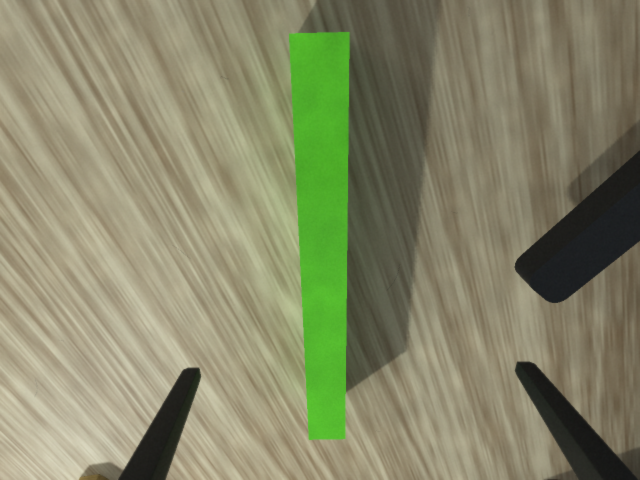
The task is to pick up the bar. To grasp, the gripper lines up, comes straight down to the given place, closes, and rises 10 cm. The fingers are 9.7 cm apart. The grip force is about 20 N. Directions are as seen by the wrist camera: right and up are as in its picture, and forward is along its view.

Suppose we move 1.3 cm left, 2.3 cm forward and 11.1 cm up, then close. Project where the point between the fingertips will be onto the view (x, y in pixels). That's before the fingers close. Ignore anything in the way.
(315, 46)

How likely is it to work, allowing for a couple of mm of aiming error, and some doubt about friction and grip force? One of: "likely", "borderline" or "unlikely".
likely

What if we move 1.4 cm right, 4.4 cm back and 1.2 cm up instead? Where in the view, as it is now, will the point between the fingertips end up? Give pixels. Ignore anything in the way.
(454, 383)

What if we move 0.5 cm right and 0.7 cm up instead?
(373, 344)

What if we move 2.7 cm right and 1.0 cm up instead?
(446, 337)

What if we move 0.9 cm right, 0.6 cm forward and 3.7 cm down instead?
(383, 476)

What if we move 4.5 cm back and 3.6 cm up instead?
(381, 261)
